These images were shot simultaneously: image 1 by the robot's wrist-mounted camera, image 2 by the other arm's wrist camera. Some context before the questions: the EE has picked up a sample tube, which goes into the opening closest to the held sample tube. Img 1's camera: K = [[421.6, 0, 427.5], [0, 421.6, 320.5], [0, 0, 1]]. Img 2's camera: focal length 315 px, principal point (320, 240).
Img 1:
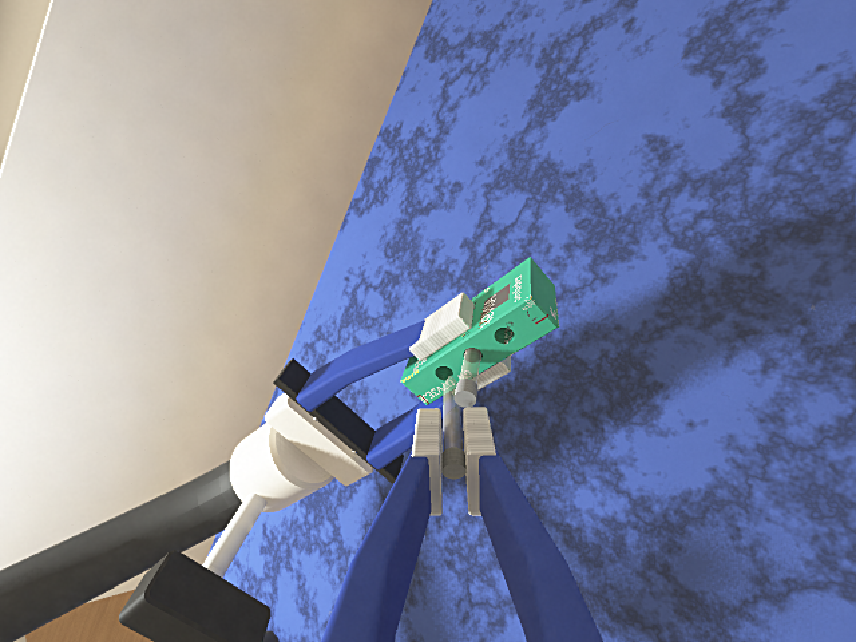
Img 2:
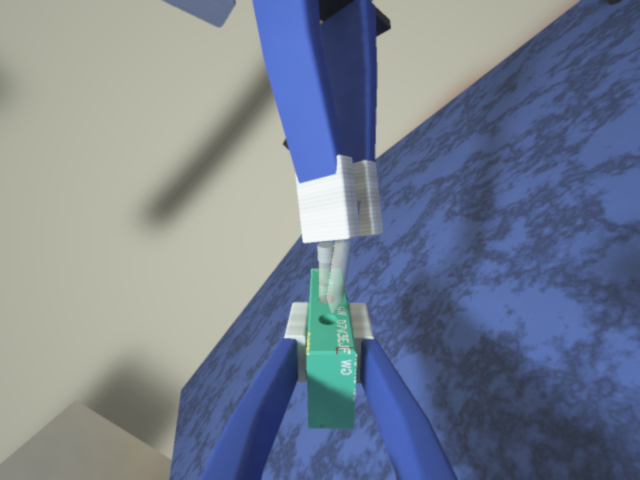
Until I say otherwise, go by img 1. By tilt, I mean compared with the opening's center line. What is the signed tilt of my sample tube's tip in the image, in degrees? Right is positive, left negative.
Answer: -10°
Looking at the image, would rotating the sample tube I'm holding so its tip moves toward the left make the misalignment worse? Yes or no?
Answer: Yes
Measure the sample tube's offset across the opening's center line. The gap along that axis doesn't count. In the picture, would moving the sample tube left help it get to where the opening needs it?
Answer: Yes
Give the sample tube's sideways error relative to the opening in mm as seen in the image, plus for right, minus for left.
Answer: +4 mm
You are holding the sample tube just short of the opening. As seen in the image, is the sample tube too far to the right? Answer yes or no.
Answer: Yes
